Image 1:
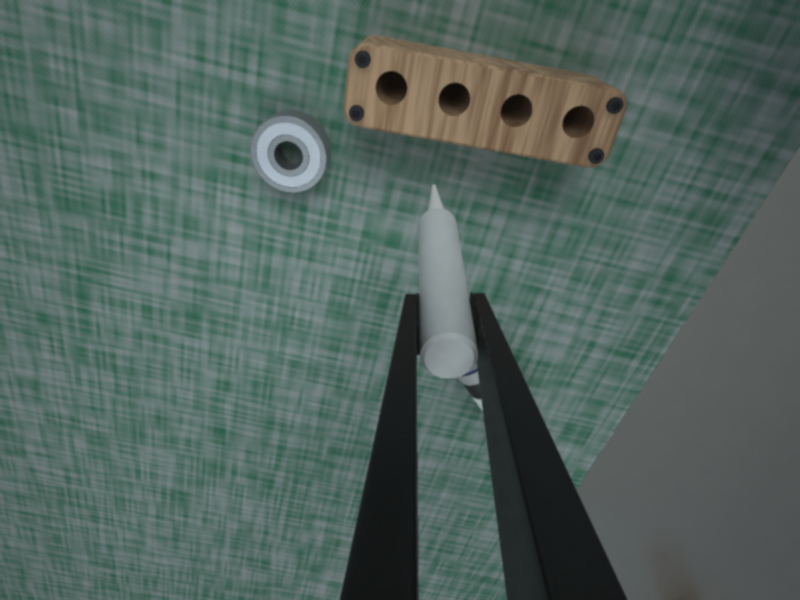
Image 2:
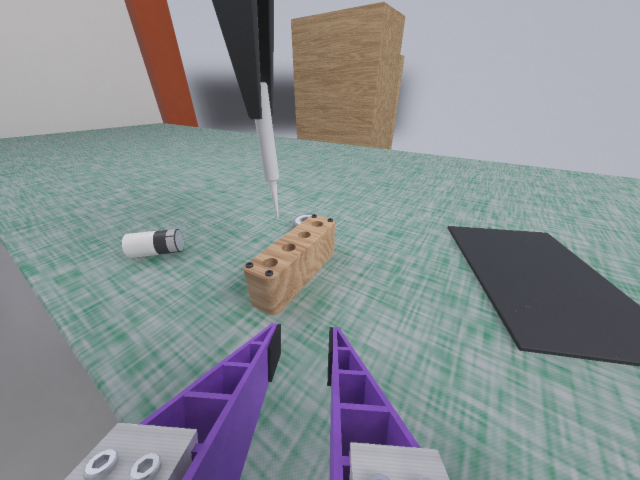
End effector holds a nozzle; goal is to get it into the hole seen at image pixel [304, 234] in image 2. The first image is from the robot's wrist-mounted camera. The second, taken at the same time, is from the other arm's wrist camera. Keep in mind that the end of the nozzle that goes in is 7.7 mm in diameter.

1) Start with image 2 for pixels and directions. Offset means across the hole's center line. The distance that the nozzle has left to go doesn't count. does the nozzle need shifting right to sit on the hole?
yes

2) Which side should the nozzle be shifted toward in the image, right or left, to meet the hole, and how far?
Right, 23.9 mm

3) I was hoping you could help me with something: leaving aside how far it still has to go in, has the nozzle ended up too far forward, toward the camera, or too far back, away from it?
back

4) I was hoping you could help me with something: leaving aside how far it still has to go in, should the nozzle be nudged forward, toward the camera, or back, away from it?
forward

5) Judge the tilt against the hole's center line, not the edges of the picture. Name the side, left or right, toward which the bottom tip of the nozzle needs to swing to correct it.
left

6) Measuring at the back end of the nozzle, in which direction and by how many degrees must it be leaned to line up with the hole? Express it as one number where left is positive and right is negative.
-2°

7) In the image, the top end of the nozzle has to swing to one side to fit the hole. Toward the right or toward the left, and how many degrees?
Toward the right, 2°
